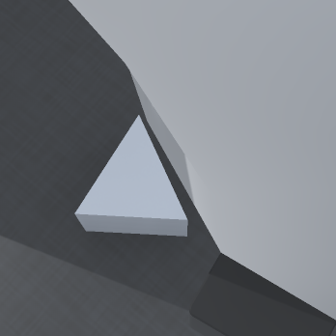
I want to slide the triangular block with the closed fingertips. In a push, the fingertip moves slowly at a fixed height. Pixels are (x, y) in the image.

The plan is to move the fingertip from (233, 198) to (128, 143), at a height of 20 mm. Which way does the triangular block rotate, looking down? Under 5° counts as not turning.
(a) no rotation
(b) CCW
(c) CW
b
